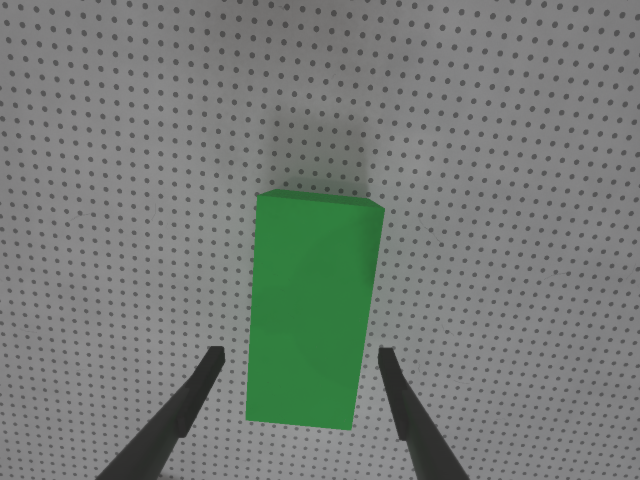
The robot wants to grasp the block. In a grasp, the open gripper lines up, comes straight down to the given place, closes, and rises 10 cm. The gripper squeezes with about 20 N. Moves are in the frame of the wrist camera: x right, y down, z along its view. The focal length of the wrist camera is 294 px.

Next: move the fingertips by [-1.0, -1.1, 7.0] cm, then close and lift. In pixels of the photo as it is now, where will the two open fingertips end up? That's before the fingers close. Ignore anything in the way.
[243, 297] and [342, 297]

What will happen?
A finger hits the block on the way in.
